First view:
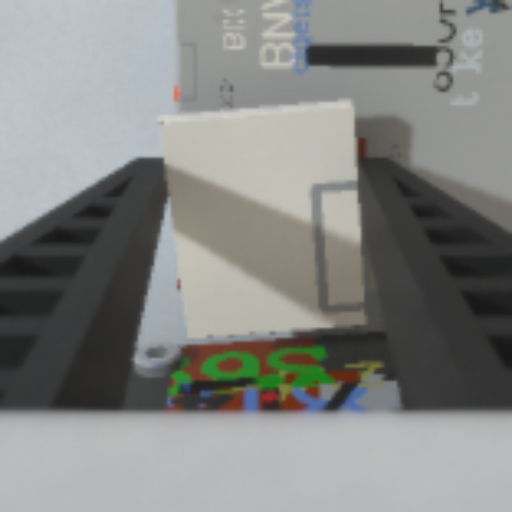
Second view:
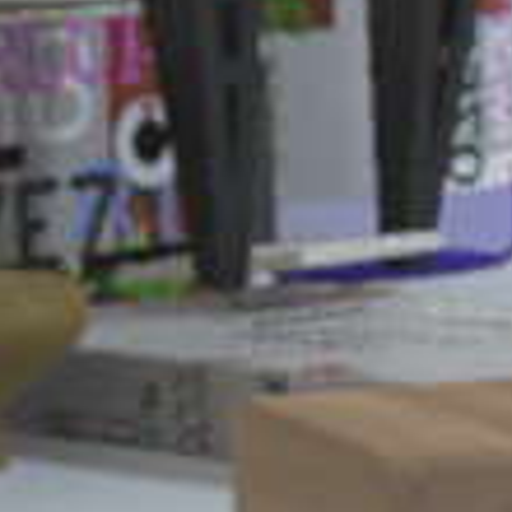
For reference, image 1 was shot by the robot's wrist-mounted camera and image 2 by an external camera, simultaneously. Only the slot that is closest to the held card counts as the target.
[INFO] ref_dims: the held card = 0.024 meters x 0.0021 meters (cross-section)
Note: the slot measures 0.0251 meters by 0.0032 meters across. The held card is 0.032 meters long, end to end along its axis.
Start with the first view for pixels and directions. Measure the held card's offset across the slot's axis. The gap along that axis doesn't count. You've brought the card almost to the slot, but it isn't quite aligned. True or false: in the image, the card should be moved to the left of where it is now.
True

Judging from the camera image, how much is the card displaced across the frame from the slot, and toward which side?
1.6 mm toward the right

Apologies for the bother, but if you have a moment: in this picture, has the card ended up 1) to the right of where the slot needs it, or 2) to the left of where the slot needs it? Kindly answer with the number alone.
1

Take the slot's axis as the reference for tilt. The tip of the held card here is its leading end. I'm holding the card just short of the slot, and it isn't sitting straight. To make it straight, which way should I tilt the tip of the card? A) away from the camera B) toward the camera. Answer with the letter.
B

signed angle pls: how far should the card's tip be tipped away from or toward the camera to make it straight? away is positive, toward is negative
-6°

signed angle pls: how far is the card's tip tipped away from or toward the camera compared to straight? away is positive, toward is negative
+6°
